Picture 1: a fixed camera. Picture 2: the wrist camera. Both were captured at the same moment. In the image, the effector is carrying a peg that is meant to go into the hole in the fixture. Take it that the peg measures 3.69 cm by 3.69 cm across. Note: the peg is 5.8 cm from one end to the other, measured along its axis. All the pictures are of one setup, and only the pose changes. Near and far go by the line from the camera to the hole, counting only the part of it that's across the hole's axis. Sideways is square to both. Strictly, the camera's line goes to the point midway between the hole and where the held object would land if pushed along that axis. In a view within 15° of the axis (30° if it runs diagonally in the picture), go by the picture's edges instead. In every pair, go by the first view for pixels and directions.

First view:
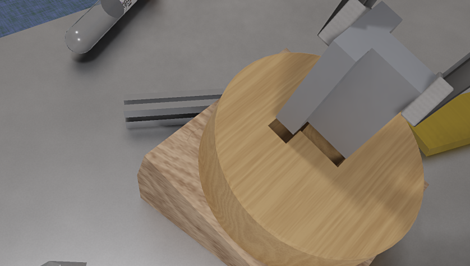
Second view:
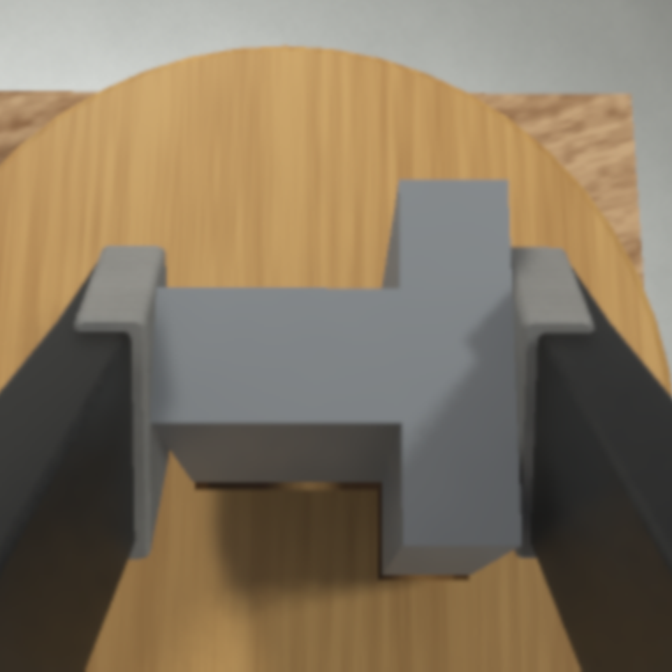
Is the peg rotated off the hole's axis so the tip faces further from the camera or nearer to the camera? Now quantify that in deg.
0.0 deg
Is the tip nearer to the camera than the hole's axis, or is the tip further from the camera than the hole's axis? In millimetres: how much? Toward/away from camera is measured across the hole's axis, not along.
0 mm
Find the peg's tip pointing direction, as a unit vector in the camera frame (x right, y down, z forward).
[-0.32, 0.46, 0.83]

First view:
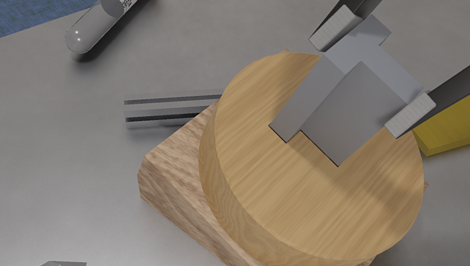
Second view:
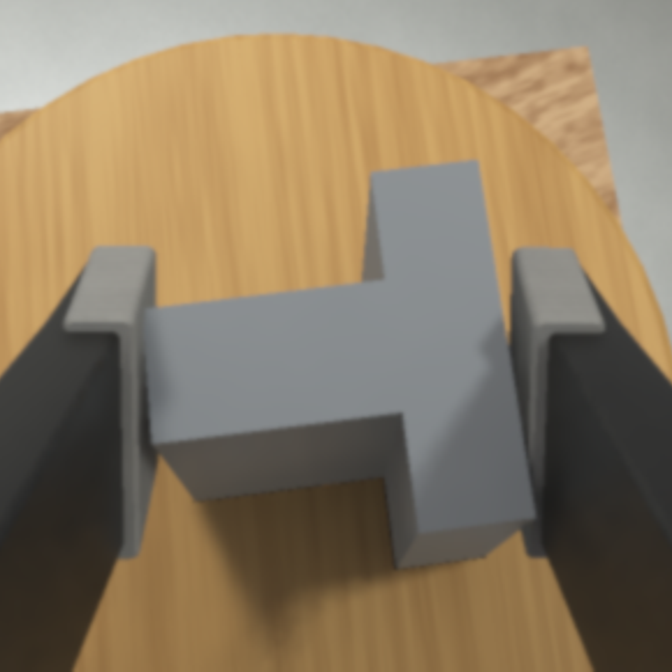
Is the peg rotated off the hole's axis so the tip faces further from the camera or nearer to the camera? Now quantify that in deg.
Further, 0.2 deg
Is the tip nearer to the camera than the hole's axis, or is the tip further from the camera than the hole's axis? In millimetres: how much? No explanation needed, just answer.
0 mm
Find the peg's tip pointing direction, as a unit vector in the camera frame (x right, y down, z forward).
[-0.31, 0.45, 0.83]

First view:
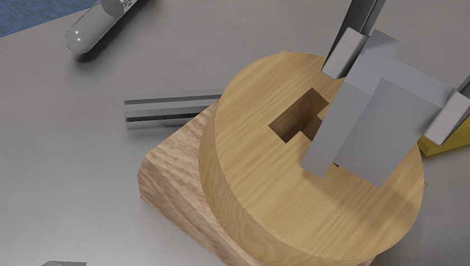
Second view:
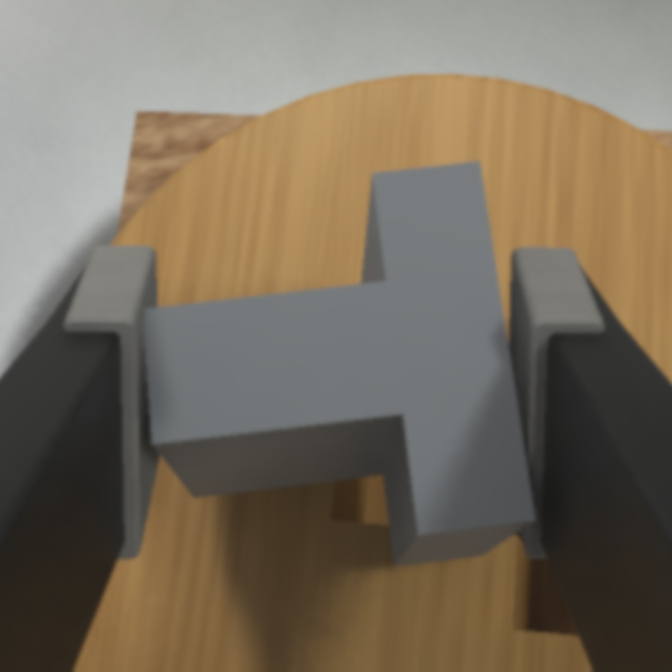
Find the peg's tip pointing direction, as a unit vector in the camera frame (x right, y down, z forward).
[-0.19, 0.59, 0.79]

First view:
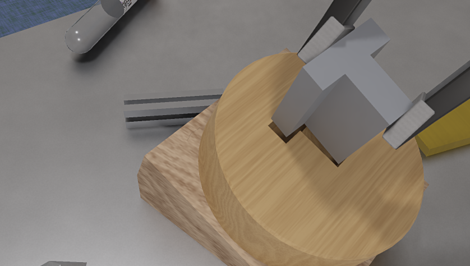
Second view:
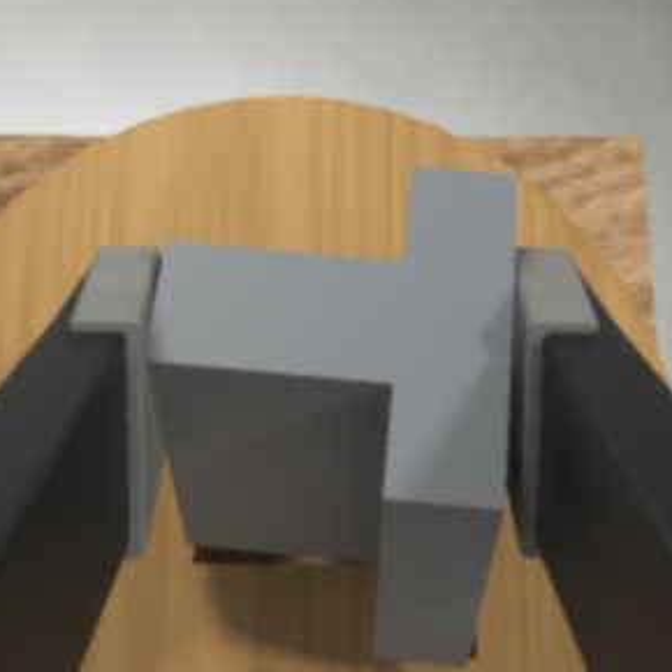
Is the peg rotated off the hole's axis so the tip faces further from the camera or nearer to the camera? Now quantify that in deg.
Further, 14.9 deg
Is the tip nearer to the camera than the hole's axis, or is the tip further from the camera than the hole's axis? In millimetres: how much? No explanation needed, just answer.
0 mm
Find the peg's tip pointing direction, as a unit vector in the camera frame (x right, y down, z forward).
[-0.15, 0.30, 0.94]
